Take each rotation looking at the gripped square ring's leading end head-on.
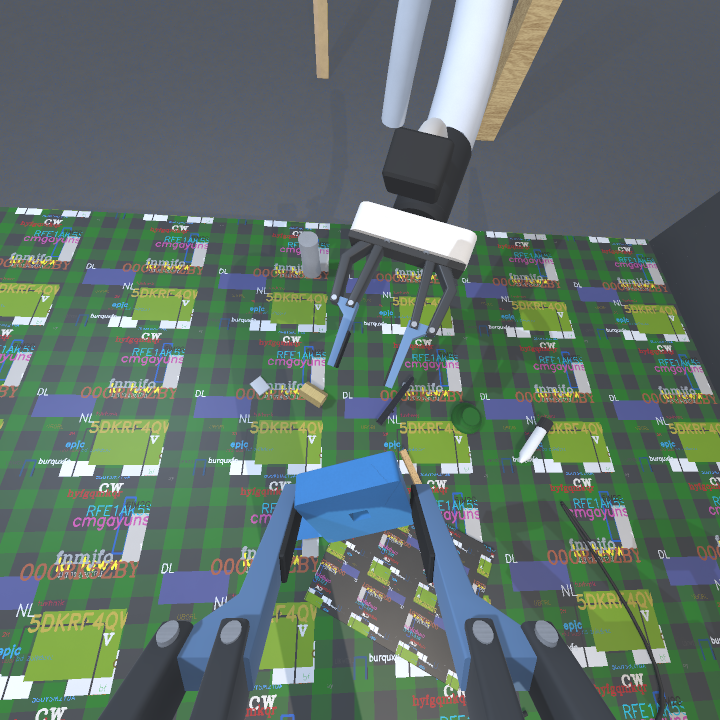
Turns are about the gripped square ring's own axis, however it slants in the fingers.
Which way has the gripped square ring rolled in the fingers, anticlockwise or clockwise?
clockwise
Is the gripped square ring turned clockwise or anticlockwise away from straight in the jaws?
clockwise
